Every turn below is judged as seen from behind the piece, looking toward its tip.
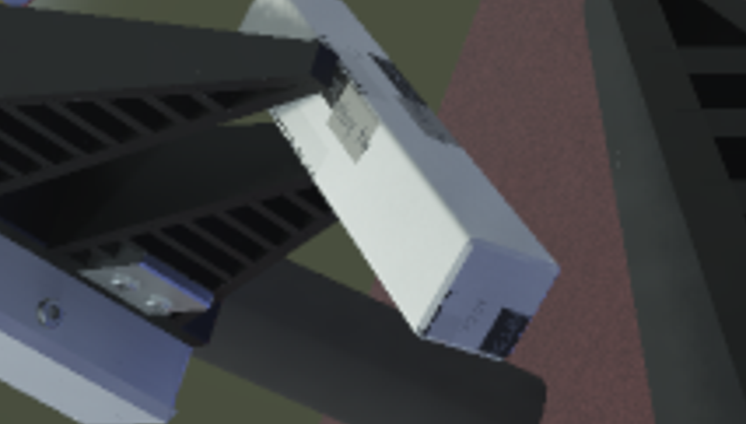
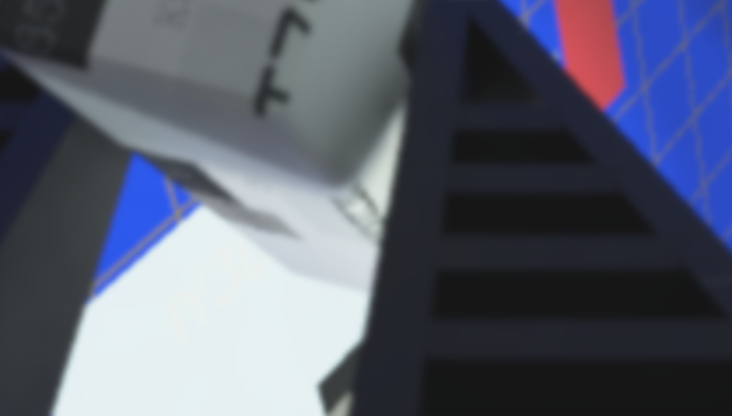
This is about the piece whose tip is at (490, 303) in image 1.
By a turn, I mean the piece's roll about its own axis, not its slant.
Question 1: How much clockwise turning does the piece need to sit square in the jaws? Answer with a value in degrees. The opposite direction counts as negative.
-15
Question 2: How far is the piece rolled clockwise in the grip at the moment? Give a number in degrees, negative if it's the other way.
15
